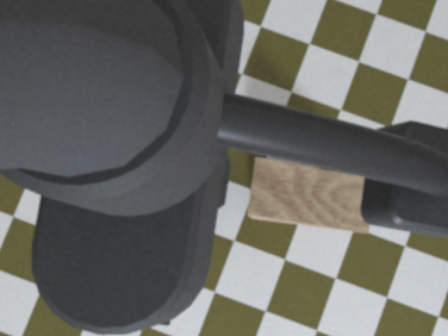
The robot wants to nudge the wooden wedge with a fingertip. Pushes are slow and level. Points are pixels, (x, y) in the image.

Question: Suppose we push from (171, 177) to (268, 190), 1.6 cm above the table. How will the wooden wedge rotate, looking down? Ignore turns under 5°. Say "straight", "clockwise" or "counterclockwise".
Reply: straight
